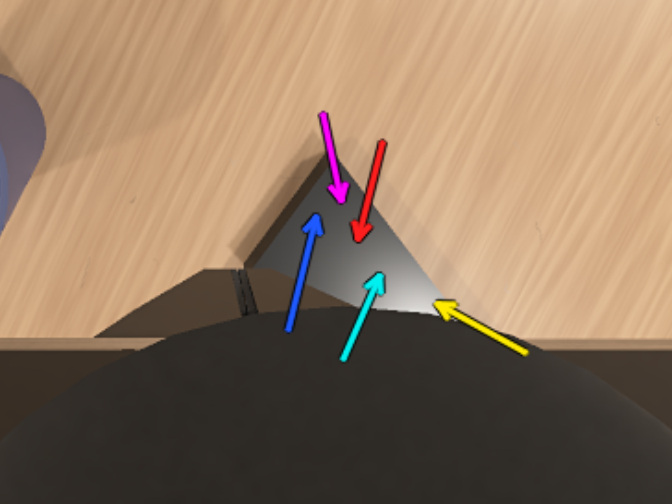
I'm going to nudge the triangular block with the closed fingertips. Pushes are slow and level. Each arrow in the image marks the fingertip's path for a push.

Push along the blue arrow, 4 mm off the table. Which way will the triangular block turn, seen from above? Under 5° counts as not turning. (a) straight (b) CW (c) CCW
b
